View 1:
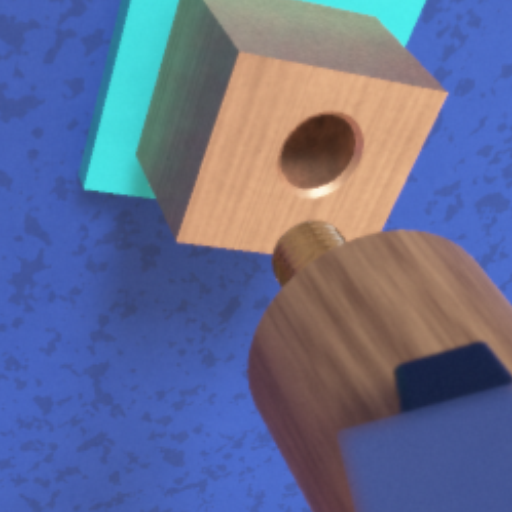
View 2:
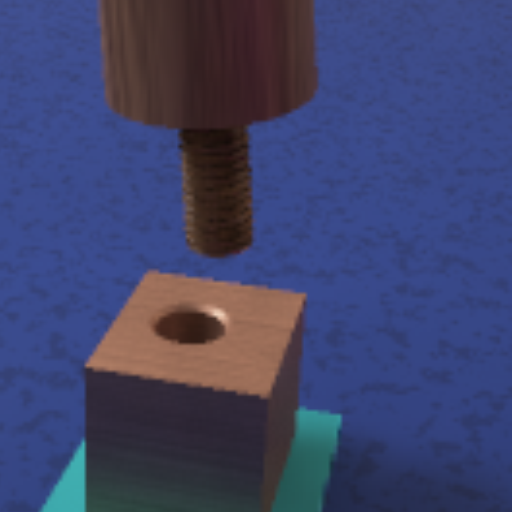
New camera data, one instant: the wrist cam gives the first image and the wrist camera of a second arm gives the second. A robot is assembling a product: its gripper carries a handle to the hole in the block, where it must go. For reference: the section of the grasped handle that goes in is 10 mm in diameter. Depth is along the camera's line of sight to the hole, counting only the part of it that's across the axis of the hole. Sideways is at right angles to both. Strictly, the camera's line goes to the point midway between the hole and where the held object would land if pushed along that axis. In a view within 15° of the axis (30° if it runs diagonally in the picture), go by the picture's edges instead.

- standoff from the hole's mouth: 17.5 mm
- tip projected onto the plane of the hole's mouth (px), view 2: x=215, y=348
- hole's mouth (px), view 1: x=320, y=155
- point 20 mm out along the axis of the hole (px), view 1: x=373, y=231
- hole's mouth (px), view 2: x=190, y=322
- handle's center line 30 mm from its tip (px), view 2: x=208, y=41

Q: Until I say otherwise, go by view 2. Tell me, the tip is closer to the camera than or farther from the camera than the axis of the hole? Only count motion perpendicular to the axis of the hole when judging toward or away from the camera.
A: closer

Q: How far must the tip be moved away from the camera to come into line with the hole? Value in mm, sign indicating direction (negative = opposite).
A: 7.4

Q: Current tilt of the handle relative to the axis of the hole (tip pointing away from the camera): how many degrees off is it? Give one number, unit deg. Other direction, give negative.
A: 2

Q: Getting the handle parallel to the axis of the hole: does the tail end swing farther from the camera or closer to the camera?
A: farther

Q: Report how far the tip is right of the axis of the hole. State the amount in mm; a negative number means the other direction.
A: 4.0

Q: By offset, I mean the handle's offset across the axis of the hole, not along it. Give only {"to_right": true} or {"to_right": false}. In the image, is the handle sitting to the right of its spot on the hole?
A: {"to_right": true}
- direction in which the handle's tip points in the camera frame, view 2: [0.05, 0.90, 0.44]
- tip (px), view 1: x=306, y=253
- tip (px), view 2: x=220, y=242
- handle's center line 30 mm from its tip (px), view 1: x=389, y=379
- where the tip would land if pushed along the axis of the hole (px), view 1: x=265, y=187

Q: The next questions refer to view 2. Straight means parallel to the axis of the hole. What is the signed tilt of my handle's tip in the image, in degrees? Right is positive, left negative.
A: 5°

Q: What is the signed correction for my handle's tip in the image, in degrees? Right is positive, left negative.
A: -5°
